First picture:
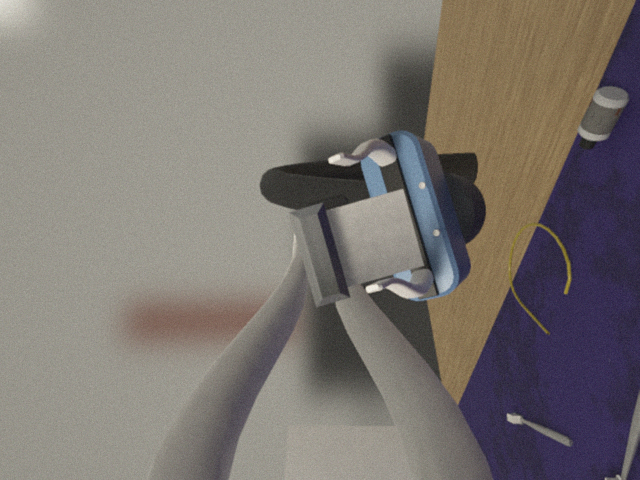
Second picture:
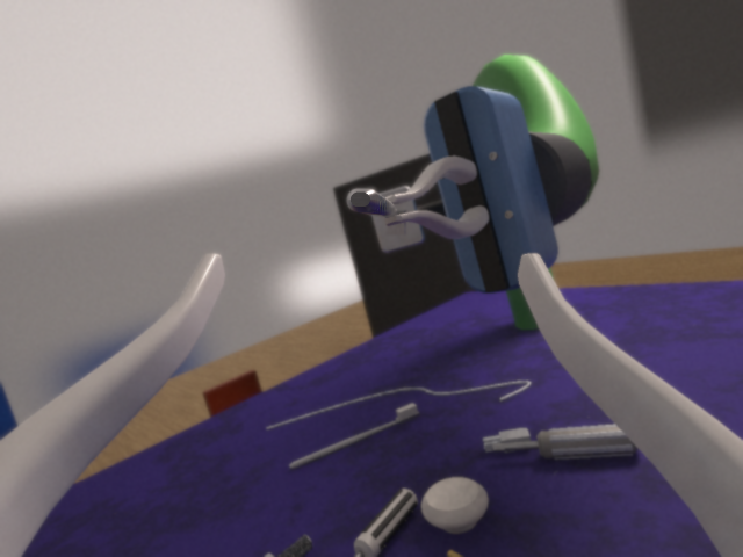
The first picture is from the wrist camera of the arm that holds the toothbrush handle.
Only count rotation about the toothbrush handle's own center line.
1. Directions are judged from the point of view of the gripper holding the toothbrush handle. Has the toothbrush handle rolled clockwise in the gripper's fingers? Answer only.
no
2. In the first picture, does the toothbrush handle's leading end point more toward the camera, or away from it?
away
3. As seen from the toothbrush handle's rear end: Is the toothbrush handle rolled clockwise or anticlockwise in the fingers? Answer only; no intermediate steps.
anticlockwise
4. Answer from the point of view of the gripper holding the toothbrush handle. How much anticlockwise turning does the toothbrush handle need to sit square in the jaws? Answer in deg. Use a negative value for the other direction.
-16
